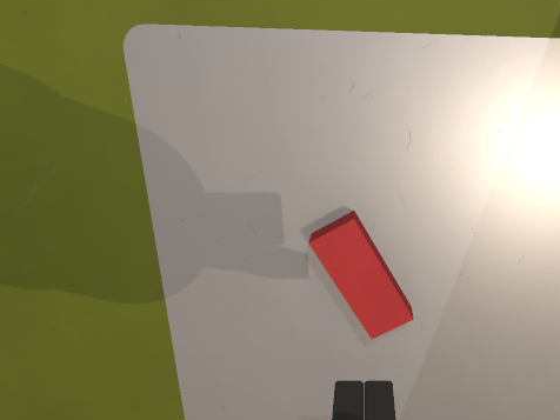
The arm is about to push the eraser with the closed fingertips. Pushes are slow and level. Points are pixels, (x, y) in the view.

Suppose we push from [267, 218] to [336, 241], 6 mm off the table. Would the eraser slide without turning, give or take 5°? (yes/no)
no
